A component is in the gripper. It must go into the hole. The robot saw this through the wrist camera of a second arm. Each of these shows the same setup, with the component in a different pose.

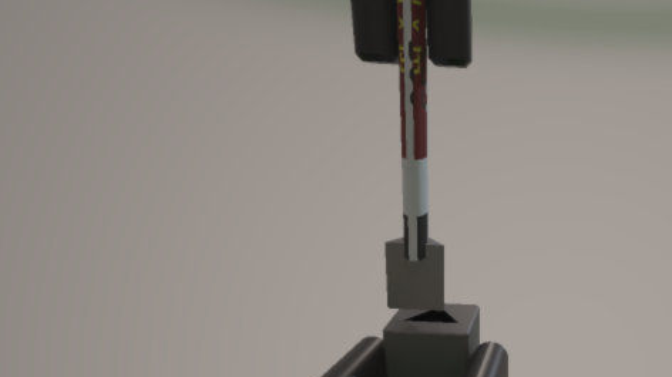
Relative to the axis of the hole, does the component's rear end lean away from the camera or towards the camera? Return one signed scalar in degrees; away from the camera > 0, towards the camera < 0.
-1

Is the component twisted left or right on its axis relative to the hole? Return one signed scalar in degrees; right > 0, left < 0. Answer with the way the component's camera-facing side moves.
+6

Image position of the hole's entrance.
[433, 316]

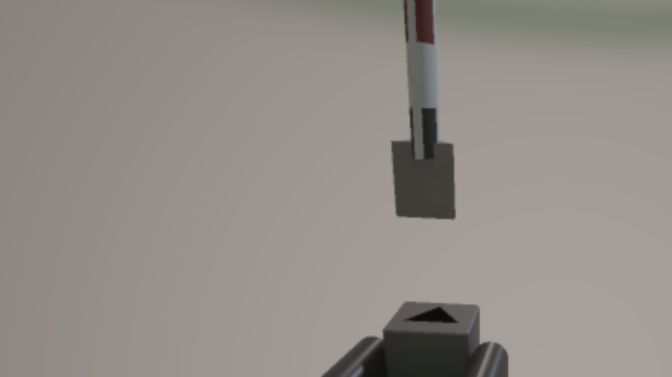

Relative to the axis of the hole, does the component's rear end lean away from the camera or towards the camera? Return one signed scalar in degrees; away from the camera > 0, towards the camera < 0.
0

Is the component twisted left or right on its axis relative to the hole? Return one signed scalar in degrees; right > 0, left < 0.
0

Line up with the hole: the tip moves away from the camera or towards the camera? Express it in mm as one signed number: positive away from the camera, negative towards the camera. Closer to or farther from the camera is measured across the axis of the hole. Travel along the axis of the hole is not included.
0.0

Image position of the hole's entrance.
[433, 316]

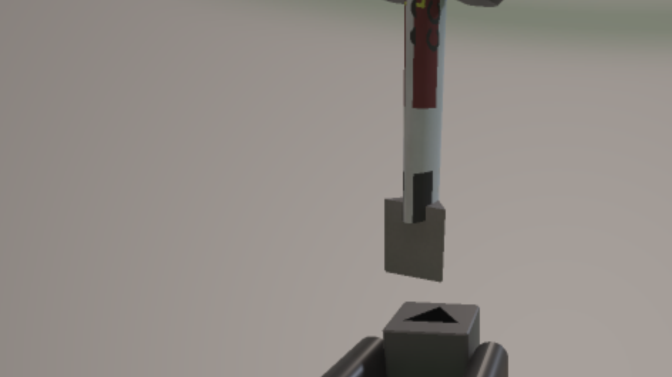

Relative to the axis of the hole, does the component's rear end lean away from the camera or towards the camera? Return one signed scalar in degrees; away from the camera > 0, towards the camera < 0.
-4

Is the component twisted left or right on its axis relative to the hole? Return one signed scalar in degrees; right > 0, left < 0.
-9

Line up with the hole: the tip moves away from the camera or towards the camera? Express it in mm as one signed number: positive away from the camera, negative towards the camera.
+8.8

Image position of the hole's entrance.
[433, 316]

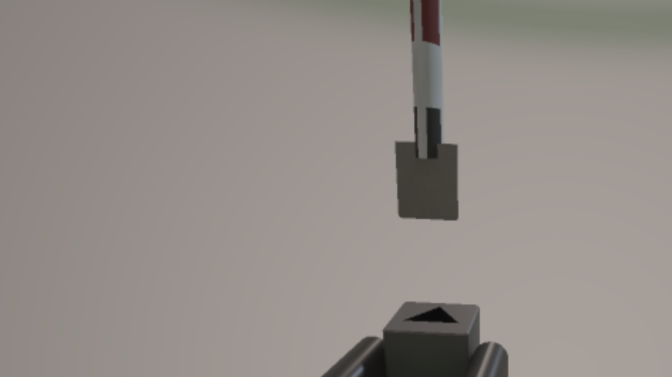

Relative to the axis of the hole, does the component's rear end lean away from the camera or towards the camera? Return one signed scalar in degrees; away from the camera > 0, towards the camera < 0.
+4

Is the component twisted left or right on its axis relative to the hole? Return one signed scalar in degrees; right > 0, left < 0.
0

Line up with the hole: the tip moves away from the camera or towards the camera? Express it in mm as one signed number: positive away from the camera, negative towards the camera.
+1.7

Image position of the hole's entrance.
[433, 316]

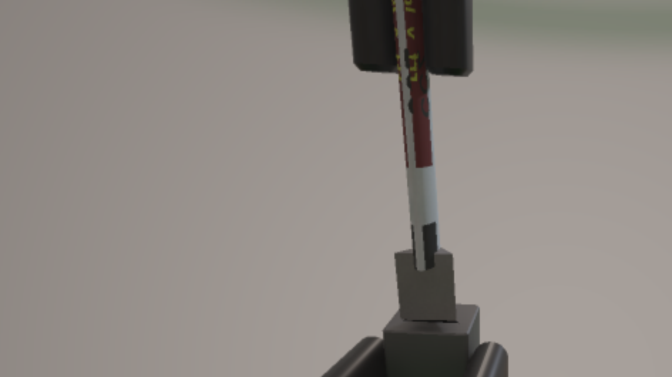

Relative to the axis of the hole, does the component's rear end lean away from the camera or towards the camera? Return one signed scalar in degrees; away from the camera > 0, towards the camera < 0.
+1

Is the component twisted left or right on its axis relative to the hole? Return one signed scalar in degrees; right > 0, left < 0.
0

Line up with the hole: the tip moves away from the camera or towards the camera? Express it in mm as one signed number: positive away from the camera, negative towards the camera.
+2.6

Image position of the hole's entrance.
[433, 316]

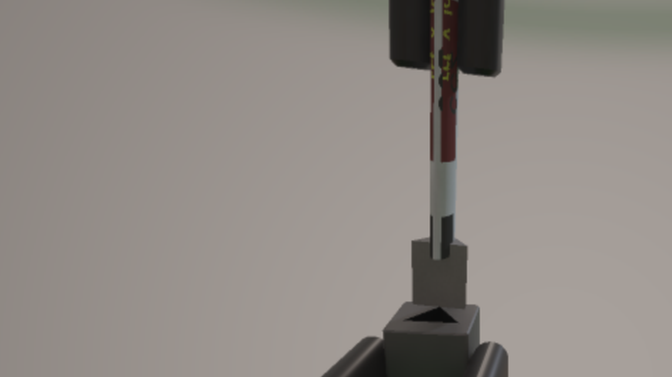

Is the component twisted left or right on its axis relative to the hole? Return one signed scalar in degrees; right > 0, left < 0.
0

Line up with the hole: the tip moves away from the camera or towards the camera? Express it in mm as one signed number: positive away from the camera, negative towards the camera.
-4.9

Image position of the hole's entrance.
[433, 316]

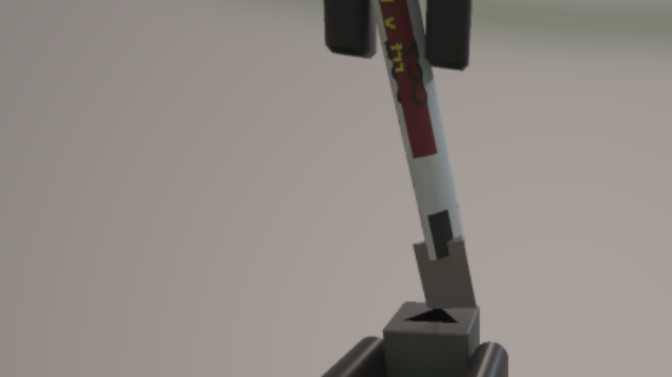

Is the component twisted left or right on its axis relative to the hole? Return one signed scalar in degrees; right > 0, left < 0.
-17

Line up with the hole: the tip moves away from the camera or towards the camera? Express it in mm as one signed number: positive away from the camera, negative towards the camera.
+1.5

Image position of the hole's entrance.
[433, 316]

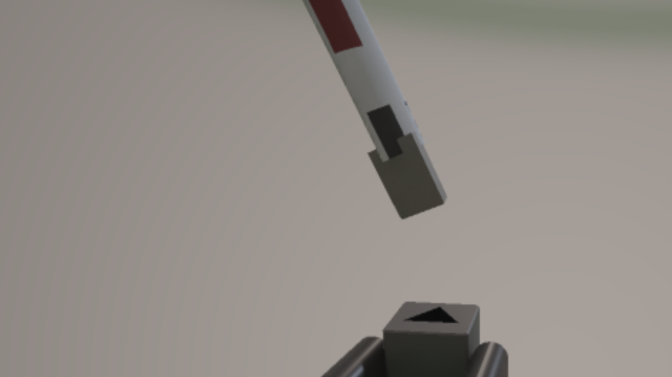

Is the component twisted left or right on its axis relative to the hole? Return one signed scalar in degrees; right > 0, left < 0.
-22

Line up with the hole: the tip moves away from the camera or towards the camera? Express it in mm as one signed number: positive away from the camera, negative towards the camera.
-2.4

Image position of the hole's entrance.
[433, 316]
